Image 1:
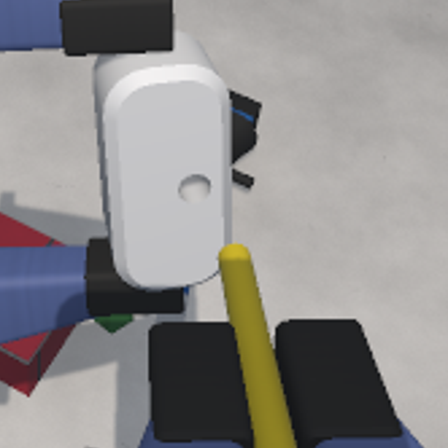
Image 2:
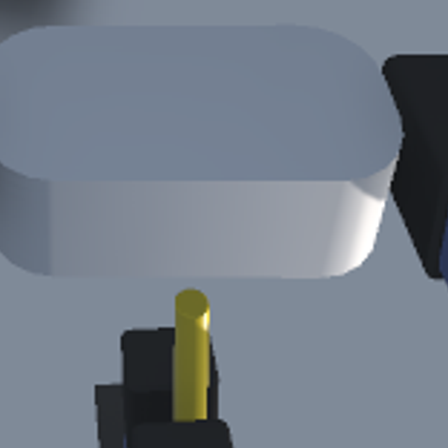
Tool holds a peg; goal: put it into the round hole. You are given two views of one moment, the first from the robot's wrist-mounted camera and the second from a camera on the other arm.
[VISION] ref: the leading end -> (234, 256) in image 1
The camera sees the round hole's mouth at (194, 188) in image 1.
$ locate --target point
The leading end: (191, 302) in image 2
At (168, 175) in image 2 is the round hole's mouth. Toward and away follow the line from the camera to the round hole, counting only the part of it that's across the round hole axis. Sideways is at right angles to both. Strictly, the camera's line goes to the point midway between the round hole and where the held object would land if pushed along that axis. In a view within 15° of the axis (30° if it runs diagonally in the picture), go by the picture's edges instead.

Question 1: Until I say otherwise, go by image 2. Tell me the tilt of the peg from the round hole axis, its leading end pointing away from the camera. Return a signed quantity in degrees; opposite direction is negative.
+7

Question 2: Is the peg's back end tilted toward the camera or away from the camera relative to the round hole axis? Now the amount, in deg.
Toward, 7°
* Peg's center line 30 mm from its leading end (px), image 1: (270, 432)
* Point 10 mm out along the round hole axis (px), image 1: (209, 225)
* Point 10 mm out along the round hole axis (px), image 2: (163, 232)
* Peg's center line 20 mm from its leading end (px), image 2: (190, 411)
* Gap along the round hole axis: 23.7 mm
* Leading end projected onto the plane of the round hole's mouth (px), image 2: (207, 174)
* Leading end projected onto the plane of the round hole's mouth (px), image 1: (194, 164)
